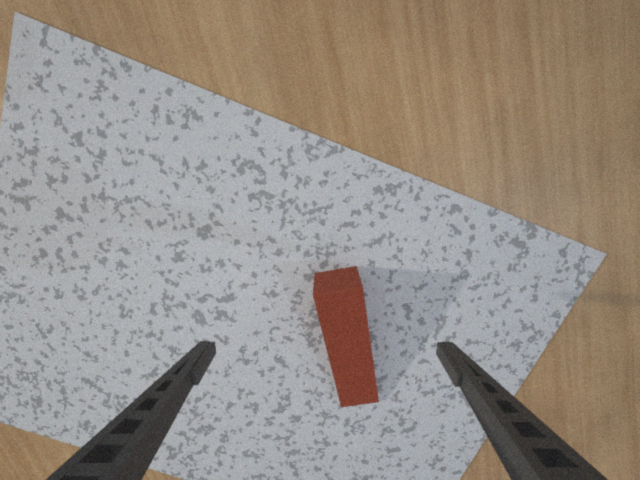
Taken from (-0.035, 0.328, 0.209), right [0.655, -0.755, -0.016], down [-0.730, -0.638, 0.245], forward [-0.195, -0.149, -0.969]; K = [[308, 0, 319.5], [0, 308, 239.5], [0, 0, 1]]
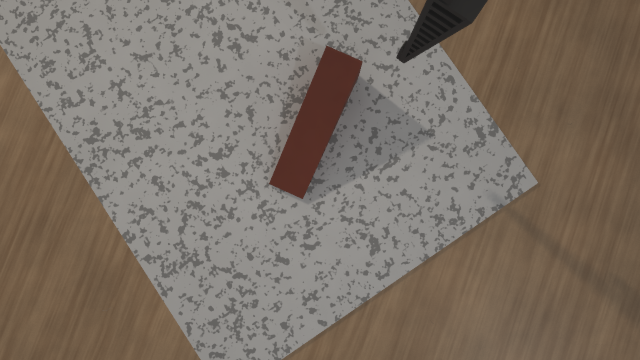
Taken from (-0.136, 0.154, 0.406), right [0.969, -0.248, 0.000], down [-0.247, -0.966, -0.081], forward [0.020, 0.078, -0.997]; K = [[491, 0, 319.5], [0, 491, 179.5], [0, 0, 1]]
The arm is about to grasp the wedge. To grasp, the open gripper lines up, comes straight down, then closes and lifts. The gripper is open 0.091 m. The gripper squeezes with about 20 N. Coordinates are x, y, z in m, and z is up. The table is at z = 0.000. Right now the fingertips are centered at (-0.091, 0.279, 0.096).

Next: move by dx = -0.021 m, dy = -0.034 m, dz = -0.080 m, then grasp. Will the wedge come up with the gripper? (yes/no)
yes

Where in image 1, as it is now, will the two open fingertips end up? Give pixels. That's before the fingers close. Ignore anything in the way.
(277, 328) and (408, 328)

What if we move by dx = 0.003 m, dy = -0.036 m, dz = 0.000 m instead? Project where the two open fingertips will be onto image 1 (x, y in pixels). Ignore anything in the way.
(286, 390) and (499, 392)
